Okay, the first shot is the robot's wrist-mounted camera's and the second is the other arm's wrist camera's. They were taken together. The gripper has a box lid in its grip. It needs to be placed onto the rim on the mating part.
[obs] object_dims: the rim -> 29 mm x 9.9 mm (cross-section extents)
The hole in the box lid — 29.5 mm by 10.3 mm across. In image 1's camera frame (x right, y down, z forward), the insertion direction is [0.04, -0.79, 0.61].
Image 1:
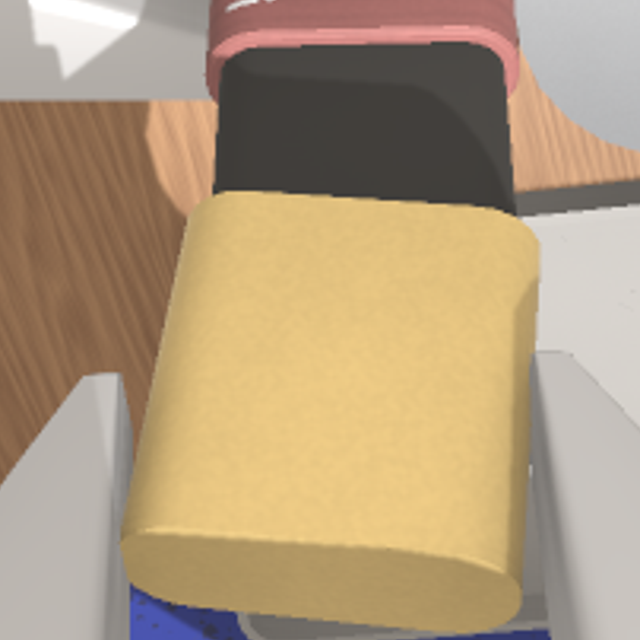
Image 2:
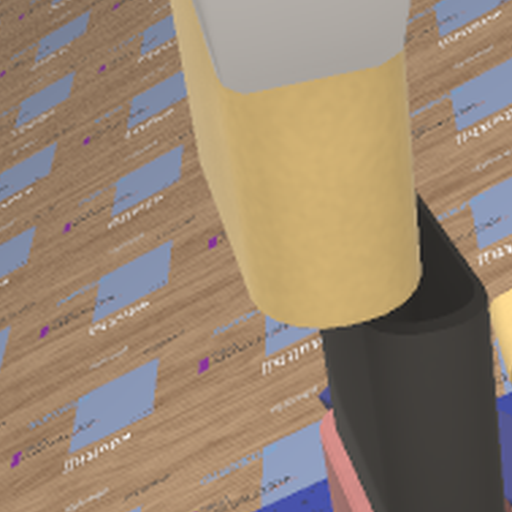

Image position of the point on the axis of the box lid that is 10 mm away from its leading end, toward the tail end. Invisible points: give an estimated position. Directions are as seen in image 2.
[287, 93]
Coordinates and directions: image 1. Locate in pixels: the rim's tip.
[362, 250]
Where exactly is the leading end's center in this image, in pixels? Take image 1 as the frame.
[361, 243]
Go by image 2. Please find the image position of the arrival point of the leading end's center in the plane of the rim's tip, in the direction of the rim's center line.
[311, 263]
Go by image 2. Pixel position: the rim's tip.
[387, 245]
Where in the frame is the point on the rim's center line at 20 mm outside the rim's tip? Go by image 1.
[364, 427]
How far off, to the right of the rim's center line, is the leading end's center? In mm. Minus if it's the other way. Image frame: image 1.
0
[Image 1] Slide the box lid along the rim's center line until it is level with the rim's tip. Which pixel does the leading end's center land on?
[361, 206]
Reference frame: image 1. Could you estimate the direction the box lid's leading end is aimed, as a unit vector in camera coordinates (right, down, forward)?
[0.14, -0.79, 0.59]
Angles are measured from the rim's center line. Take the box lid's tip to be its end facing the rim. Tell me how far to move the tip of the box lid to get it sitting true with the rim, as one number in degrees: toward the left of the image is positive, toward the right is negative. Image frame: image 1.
6°
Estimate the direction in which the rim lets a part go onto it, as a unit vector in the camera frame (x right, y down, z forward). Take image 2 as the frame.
[0.10, 0.80, 0.59]
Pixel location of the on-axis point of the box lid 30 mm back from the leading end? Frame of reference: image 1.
[322, 532]
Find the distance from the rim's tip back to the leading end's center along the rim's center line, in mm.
4 mm
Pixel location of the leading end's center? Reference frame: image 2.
[303, 212]
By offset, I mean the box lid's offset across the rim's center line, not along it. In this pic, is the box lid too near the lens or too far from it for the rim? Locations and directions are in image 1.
Too near
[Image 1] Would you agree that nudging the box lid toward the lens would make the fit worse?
Yes
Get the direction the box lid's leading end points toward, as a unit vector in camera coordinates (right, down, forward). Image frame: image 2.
[0.07, 0.73, 0.68]
